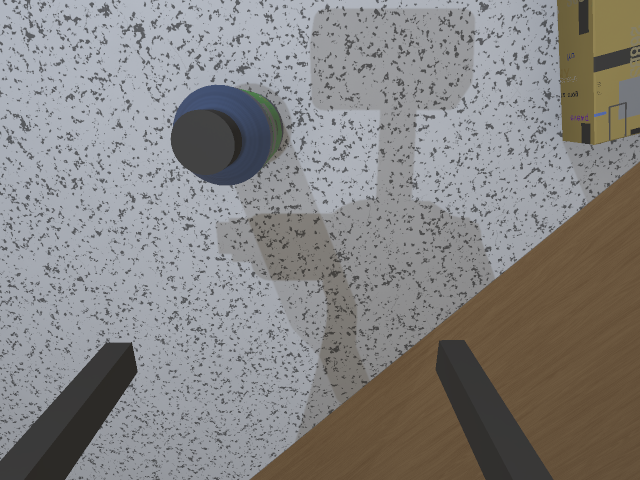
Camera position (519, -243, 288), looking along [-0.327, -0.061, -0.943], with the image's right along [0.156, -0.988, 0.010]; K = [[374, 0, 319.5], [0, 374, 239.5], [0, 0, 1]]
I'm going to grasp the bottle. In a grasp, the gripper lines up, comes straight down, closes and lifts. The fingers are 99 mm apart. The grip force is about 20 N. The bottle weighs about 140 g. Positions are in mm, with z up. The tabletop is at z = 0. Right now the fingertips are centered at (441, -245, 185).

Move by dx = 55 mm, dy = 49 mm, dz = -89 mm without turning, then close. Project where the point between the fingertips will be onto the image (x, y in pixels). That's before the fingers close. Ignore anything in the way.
(215, 138)

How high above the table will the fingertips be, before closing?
96 mm

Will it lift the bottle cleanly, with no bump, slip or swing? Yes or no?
Yes

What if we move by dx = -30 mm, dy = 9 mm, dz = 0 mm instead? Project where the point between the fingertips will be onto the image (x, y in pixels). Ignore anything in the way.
(250, 423)

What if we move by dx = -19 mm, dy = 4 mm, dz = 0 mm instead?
(268, 400)

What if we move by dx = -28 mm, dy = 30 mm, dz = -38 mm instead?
(218, 345)

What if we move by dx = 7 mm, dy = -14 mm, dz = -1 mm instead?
(333, 341)

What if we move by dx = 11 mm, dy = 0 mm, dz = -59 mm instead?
(298, 258)

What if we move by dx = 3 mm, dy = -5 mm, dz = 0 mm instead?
(303, 350)

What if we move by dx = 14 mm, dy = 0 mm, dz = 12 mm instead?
(289, 340)
